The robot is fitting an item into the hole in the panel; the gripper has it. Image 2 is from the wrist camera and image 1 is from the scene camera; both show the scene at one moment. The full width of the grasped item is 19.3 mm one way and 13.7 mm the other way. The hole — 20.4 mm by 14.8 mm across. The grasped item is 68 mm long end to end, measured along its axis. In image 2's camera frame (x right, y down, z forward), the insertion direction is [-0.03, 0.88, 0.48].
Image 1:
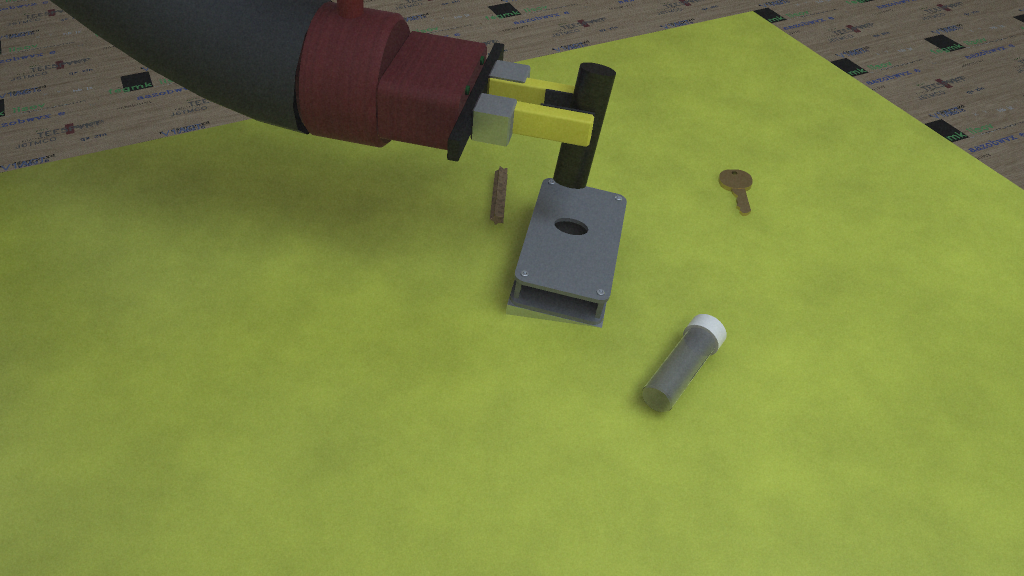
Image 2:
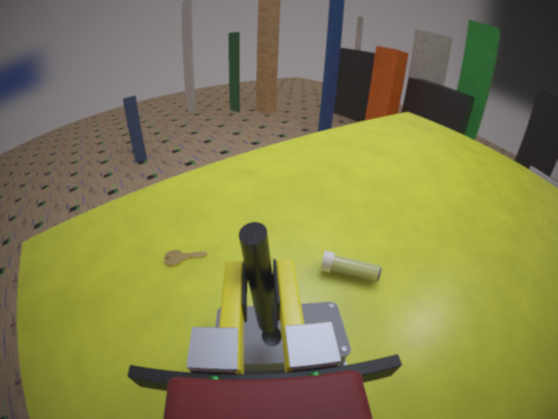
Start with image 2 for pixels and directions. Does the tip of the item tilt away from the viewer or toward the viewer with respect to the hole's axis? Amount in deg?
toward, 1 deg

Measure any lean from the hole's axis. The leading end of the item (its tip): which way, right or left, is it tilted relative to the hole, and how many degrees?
Right, 6°

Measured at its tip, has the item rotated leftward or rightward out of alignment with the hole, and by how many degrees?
Rightward, 6°

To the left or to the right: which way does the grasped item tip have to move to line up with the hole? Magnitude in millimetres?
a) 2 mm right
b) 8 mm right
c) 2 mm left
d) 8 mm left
a

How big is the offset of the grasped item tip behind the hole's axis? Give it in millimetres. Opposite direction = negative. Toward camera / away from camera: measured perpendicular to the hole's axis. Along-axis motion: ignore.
-7
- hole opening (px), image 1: (571, 226)
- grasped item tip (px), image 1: (569, 181)
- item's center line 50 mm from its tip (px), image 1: (589, 101)
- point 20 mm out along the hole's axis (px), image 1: (577, 199)
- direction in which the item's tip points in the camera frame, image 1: [-0.18, 0.77, 0.61]
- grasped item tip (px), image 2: (268, 320)
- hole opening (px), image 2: (271, 335)
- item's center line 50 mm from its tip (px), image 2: (257, 262)
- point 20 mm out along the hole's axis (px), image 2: (271, 319)
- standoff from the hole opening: 29 mm
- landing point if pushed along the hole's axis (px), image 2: (268, 343)
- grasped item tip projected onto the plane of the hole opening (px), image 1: (560, 220)
